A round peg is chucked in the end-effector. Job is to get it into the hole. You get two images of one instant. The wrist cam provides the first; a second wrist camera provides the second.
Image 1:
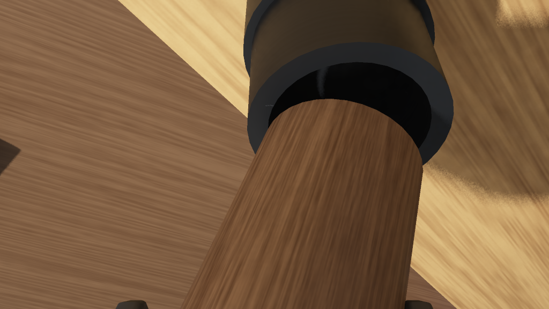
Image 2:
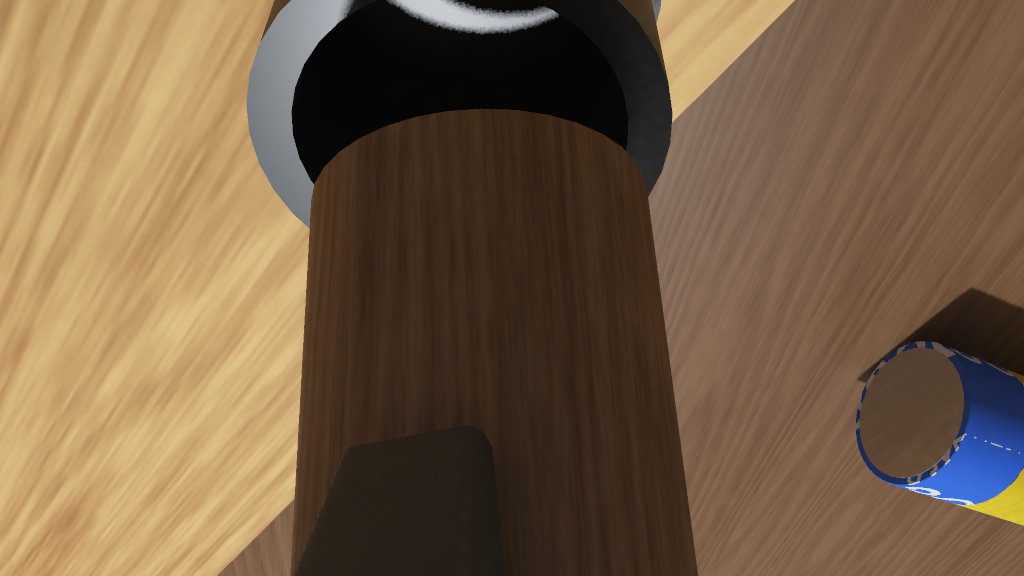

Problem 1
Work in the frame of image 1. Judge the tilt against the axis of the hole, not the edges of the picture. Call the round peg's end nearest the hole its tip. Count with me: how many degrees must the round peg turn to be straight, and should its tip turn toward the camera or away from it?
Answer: 6 degrees, toward the camera.

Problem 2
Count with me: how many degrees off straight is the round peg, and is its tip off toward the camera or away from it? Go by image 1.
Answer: 6 degrees, away from the camera.

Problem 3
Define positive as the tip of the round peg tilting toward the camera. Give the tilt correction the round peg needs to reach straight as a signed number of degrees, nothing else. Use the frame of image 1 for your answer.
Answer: 6

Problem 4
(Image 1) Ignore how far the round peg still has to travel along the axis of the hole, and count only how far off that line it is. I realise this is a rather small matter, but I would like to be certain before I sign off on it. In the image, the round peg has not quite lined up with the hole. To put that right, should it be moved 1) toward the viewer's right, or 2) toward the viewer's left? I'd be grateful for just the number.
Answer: 1

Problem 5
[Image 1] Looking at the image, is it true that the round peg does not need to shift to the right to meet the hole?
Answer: No

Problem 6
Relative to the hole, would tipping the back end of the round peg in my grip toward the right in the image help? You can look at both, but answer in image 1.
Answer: Yes

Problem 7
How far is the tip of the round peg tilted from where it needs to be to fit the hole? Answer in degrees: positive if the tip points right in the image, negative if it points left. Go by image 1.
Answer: +16°

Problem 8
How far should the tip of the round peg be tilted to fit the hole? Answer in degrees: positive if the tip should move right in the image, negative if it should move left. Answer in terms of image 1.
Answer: -16°

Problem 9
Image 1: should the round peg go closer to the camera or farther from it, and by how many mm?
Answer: closer to the camera, 1 mm

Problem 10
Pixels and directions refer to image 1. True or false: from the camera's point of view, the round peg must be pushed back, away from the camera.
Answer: False
